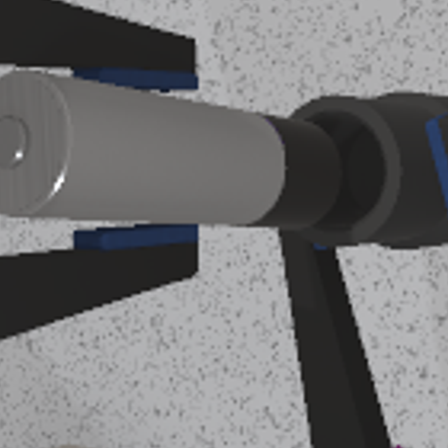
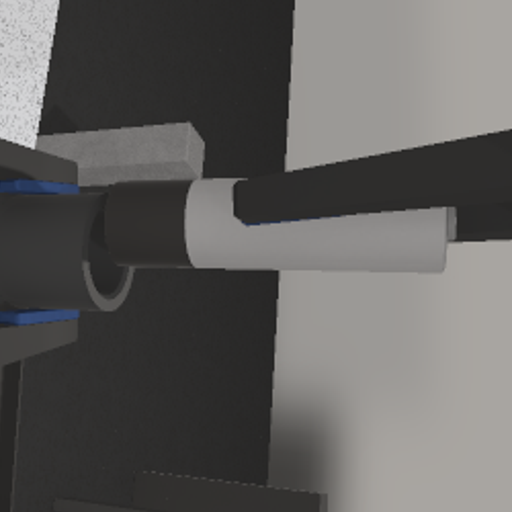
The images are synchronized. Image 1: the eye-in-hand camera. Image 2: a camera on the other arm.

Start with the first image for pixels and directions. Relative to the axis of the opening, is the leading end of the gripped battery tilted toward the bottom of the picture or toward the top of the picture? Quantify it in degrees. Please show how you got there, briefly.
Leading end at (296, 174)
50 mm back along its center line: (14, 142)
If it were straight, that would be at (13, 178)
The difference has a component of 35.9 px toward the top of the picture
At about 10.48 px/mm, that's 35.9 / 10.48 = 3.4 mm
Its back end leans asin(3.4 / 50) = 4° that way, so its leading end points toward the bottom of the picture
=> 4° down
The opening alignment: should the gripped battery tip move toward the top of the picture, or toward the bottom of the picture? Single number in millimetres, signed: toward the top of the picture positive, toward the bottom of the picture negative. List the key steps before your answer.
Leading end at (296, 174), opening at (332, 171)
Gap along the axis ≈ 1.4 mm
Pushed straight in, it lands at (302, 174)
Its miss has a component of 3.2 px toward the bottom of the picture
Scale that way ≈ 7.59 px/mm
Offset = 3.2 / 7.59 = 0.4 mm
=> 0.4
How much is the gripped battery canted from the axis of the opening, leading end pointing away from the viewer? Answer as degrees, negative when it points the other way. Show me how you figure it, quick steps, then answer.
If it were straight, the gripped battery would be seen about 33° from end-on
It's seen about 33° from end-on
Its back end leans 33 - 33 = 0°
=> 0
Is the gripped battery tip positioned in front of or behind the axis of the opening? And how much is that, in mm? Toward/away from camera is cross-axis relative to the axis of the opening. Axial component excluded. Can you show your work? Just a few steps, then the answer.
The first image: leading end at (296, 174), opening at (332, 171)
The second image: leading end at (119, 223), opening at (110, 251)
Let g be the gap along the axis, d the offset away from the first image's camera, and s the offset downward in the first image
s ≈ 0.4 mm
In the first image it looks 4.8 mm out along the axis: 0.51 g + 0.86 d = 4.8
In the second image it looks 1.4 mm out along the axis: 0.9 g + 0.06 d - 0.44 s = 1.4
Solving: g = 1.4 mm, d = 4.7 mm
=> 4.7 mm behind
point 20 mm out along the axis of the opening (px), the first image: (244, 171)
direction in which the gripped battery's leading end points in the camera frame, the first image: [0.56, 0.10, 0.82]
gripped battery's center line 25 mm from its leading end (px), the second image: (269, 223)
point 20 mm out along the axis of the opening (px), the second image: (225, 252)
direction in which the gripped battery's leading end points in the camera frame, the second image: [-0.94, -0.01, 0.35]
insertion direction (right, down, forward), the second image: [-0.91, 0.00, 0.42]
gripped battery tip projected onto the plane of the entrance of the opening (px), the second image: (111, 223)
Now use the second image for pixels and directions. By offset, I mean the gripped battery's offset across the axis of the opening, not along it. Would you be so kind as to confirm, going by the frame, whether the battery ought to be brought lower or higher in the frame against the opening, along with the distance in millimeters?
Lower, 4.7 mm
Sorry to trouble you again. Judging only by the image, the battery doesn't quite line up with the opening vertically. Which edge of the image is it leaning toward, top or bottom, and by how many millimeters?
Top, 4.7 mm
